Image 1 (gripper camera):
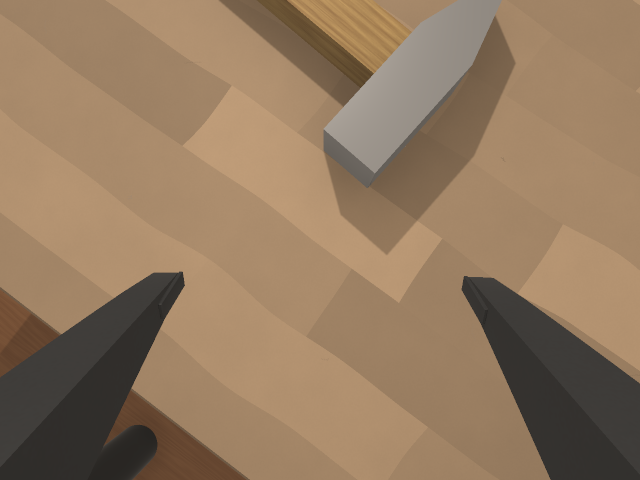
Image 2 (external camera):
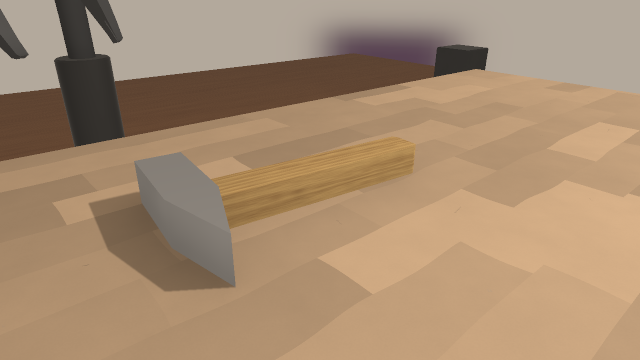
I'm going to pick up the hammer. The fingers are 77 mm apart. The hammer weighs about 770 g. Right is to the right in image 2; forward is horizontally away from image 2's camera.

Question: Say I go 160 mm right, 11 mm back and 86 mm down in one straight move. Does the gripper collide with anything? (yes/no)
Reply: yes
